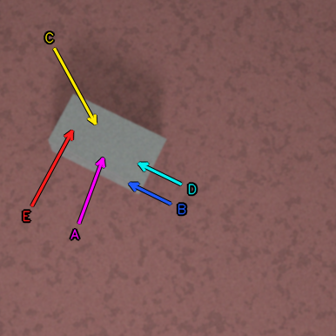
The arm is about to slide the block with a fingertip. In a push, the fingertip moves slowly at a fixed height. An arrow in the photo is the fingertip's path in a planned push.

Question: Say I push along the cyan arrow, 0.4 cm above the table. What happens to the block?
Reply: It slides along with almost no turn.

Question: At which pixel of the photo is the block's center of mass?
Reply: [107, 145]
